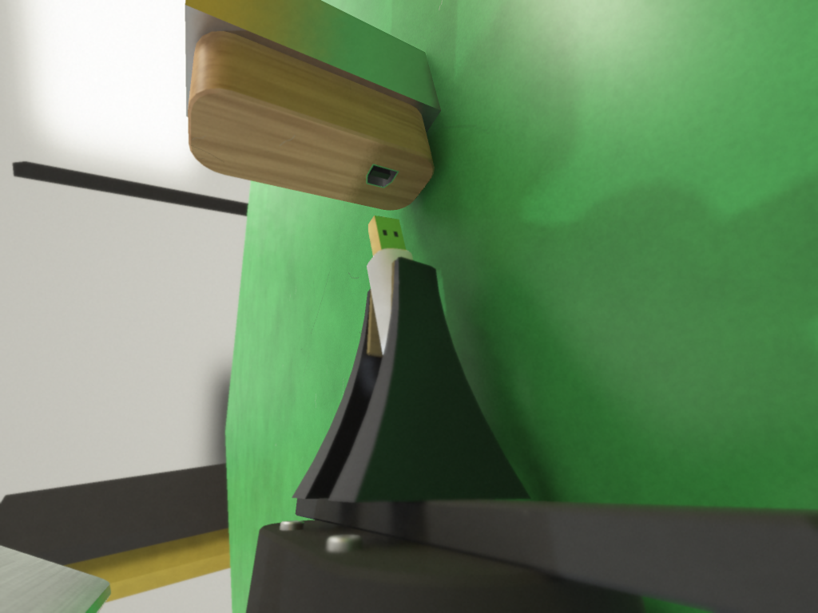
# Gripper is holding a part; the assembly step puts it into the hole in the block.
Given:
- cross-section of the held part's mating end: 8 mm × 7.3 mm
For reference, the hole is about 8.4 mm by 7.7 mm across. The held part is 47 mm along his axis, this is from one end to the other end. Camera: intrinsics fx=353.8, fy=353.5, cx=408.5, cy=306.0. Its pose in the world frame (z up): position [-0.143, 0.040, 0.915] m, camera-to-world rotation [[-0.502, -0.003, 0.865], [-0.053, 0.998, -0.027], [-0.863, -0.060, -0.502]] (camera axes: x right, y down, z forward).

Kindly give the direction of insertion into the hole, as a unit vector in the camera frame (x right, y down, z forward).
[-0.16, -0.91, 0.38]
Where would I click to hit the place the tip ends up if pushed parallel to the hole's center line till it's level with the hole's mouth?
x=373, y=172
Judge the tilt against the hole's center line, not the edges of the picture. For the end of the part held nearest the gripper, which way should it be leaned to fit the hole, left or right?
left
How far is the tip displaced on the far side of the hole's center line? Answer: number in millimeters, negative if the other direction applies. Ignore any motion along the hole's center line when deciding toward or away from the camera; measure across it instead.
-2
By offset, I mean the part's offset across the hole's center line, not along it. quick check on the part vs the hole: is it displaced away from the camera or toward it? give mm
toward the camera, 2 mm
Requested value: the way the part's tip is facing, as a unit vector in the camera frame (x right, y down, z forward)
[-0.20, -0.91, 0.35]
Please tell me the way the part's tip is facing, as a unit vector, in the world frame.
[0.41, -0.91, 0.05]
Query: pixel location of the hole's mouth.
x=380, y=176
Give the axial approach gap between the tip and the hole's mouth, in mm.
20 mm
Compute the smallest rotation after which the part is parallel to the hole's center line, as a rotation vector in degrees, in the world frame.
[3, 1, 0]
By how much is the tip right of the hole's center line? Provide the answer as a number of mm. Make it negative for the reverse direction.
-2
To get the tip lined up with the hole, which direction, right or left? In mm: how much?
right, 2 mm
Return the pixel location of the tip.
x=381, y=224
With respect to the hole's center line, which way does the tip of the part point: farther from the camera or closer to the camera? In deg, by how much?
closer, 2°
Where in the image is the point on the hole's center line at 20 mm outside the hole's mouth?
x=389, y=228
